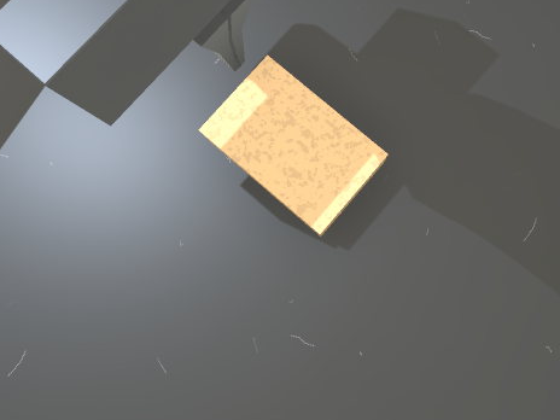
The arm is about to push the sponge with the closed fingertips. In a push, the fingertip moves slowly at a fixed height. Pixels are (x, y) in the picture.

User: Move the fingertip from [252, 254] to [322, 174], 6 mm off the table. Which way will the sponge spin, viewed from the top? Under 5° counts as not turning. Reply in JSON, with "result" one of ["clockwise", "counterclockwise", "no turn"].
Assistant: {"result": "counterclockwise"}
